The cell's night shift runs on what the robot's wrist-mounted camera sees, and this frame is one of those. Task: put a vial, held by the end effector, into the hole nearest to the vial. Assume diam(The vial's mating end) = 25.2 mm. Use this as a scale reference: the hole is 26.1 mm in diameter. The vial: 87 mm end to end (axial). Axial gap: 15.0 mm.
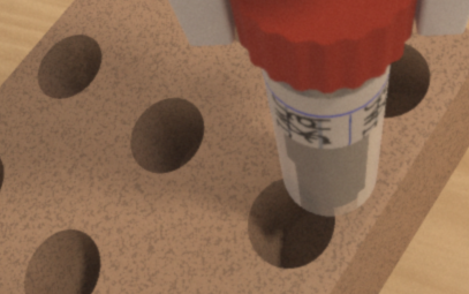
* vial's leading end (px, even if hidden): x=329, y=171
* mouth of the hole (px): x=290, y=221
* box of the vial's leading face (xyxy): [287, 132, 371, 212]
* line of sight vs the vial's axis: 22 degrees
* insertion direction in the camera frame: [0.28, 0.48, 0.83]
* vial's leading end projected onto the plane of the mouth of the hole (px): x=340, y=187
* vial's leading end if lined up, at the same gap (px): x=275, y=207
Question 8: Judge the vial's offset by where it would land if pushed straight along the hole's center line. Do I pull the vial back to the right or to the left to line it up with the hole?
left
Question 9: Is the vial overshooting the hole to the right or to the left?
right
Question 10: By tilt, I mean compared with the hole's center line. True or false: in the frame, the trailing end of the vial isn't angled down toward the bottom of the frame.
True
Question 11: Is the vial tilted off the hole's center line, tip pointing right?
no
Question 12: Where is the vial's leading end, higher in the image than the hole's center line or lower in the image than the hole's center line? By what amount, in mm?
higher, 9 mm
